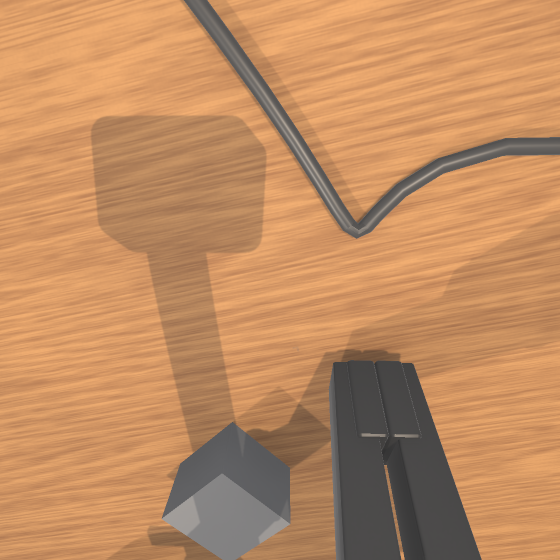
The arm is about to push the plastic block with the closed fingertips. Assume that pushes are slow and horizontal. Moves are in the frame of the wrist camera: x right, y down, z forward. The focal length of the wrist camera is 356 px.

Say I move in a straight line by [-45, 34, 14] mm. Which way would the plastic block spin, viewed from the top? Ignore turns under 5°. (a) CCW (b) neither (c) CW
a

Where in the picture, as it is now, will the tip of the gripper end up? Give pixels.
[234, 461]

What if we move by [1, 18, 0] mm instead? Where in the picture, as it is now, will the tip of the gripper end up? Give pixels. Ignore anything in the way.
[371, 432]

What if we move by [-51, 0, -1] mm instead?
[210, 378]

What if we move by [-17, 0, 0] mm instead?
[315, 377]
